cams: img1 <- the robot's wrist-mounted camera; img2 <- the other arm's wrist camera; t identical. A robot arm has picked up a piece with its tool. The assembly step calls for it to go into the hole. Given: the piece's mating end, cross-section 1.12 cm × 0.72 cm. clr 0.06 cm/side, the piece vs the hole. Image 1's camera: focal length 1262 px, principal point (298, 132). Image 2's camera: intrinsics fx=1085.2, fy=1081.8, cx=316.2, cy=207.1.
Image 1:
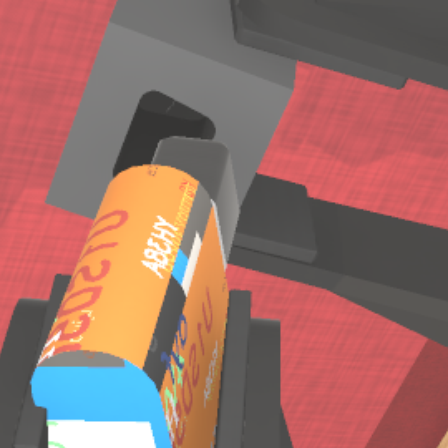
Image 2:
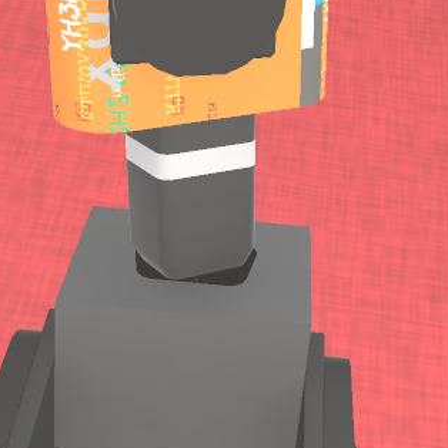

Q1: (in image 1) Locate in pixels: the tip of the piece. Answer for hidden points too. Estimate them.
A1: (203, 172)

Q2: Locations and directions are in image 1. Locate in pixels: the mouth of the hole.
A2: (164, 148)

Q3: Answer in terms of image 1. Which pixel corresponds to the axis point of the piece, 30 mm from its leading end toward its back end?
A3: (139, 384)

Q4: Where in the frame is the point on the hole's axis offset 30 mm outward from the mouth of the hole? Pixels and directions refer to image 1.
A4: (115, 336)

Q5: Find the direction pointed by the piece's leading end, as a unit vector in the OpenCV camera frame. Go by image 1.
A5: [0.12, -0.57, 0.82]

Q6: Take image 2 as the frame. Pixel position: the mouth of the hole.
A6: (193, 260)

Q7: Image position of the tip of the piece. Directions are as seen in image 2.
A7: (197, 259)

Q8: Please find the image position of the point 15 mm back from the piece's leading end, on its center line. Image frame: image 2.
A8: (194, 111)

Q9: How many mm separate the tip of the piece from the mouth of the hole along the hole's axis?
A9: 3 mm

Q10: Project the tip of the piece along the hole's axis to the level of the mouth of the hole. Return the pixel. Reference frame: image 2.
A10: (195, 283)

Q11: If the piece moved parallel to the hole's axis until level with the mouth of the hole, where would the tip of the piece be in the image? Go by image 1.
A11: (206, 158)

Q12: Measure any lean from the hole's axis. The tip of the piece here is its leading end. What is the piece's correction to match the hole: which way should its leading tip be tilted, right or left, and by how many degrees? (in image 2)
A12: Left, 5 degrees

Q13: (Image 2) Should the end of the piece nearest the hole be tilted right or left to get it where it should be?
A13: left

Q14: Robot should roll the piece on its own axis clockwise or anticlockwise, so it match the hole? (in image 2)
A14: clockwise

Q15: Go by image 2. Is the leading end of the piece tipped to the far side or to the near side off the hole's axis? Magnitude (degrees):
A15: Near side, 3°

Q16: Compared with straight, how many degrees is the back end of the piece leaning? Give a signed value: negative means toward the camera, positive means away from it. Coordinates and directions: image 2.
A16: +3°

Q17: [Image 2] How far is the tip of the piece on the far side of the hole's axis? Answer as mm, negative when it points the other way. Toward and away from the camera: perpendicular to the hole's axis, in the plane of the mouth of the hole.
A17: -4

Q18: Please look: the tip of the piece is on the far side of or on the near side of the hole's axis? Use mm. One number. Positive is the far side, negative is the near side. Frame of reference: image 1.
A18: 0

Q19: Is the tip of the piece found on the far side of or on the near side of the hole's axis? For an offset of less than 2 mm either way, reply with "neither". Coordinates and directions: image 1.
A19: neither

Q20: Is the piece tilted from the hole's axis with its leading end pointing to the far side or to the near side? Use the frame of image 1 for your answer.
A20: Near side

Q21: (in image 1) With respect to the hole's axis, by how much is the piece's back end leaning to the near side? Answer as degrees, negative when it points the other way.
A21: -4

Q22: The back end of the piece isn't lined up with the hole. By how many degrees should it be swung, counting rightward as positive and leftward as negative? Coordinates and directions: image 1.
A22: +3°

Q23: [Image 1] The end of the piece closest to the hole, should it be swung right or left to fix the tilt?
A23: It should be swung left.
